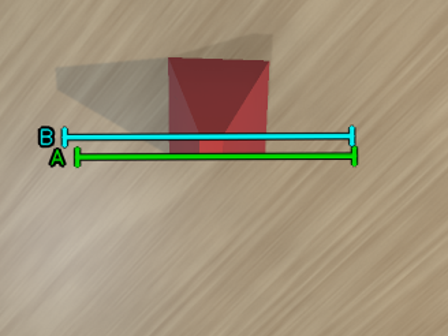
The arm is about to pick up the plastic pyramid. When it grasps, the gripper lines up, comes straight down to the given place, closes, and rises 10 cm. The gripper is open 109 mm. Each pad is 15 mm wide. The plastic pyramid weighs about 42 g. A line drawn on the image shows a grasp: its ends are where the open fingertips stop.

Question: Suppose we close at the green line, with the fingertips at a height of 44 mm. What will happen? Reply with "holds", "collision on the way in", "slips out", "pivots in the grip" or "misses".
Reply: holds
